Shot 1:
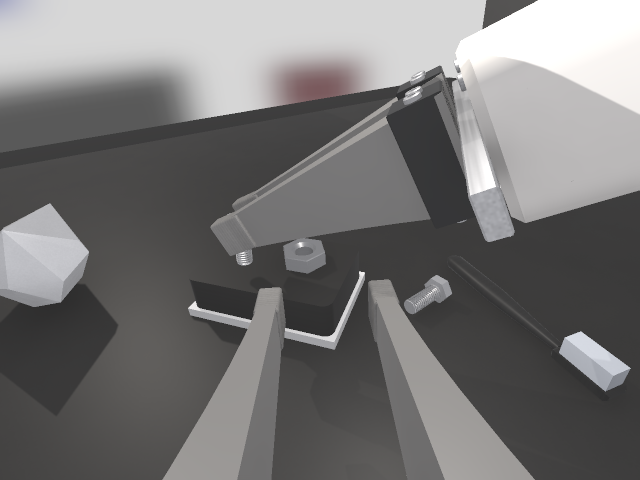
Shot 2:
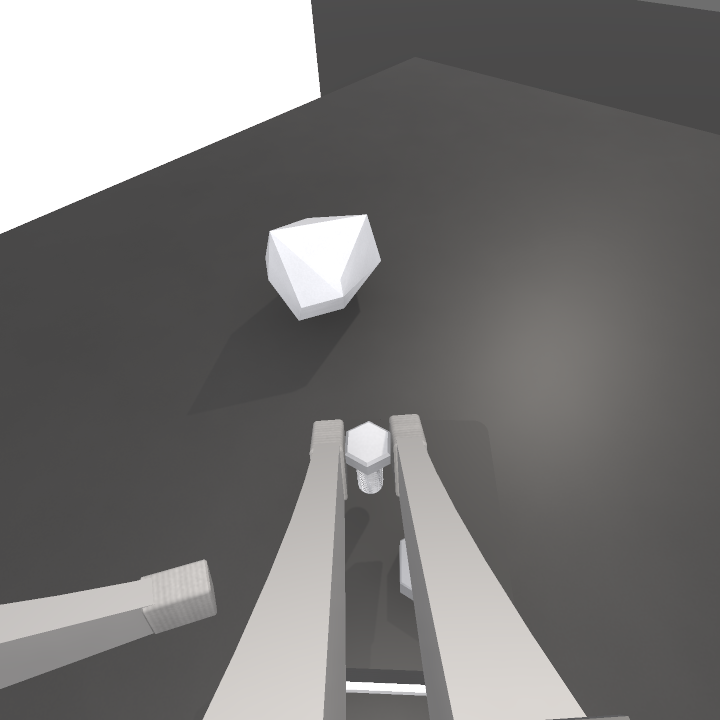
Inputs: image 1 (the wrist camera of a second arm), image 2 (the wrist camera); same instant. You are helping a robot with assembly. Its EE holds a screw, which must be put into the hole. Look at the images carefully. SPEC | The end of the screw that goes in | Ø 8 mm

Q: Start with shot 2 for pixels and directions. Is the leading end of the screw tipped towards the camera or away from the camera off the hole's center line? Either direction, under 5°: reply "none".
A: none
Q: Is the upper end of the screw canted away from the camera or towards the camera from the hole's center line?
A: Towards
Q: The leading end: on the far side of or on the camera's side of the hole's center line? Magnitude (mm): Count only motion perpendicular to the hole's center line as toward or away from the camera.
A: 23 mm to the far side
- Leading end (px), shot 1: [245, 261]
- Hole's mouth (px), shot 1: [303, 248]
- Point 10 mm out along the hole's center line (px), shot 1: [302, 232]
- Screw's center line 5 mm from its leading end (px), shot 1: [243, 253]
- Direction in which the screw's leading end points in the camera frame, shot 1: [0.00, 0.85, 0.53]
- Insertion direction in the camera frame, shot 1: [0.06, 0.85, 0.52]
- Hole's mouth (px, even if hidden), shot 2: [436, 561]
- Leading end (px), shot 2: [370, 482]
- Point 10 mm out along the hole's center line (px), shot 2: [439, 547]
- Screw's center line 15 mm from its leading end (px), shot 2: [369, 460]
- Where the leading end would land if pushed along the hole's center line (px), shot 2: [370, 483]
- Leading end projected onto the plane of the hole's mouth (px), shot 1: [245, 261]
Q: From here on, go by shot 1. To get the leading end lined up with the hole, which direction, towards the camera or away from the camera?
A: Away
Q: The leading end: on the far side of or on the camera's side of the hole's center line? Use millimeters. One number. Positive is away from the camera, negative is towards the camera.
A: -4
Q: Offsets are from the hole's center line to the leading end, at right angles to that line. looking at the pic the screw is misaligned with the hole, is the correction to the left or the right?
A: to the right
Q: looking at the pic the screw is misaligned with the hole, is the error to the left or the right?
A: to the left
